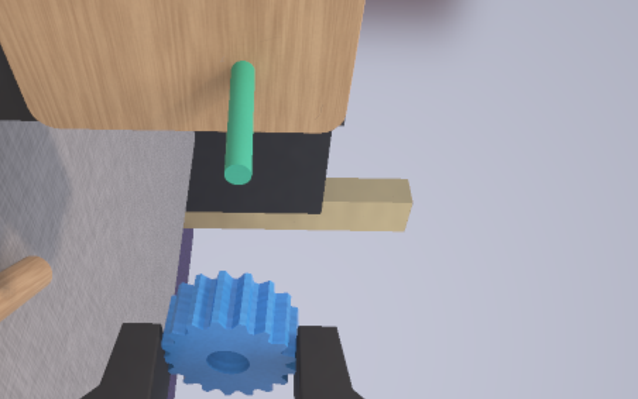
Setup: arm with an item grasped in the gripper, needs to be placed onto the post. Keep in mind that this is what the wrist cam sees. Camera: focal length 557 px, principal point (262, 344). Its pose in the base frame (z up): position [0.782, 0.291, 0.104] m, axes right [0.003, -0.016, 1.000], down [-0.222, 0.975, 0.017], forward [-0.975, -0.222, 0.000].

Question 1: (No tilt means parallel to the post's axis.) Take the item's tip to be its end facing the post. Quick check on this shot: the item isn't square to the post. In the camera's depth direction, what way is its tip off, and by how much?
Away from the camera, 5°
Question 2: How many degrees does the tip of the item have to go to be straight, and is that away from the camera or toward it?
5°, toward the camera
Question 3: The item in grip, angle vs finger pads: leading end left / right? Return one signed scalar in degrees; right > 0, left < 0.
4
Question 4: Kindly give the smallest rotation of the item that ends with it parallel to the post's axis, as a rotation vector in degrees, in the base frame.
[4, -1, 5]
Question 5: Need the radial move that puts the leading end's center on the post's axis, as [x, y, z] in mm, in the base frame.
[0.5, -0.1, -0.7]
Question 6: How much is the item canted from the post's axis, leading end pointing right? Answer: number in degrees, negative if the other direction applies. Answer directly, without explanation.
4
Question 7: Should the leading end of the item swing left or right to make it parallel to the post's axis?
Left
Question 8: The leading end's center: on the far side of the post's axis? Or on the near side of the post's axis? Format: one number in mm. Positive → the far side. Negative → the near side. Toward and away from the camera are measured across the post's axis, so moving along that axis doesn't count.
0
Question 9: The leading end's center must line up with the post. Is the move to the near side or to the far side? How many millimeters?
0 mm
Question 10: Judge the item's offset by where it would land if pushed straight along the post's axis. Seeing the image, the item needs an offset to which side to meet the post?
The left
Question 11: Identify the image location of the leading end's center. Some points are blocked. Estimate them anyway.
(234, 313)
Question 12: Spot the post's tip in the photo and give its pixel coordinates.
(237, 174)
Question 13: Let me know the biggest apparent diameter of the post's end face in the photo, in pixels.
27 px
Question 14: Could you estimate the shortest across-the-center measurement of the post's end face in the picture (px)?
20 px
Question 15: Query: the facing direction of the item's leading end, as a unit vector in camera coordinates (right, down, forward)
[0.08, -0.83, 0.56]
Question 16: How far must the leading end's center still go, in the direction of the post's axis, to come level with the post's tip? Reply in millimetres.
39 mm
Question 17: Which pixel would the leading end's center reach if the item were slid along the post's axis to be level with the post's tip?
(240, 176)
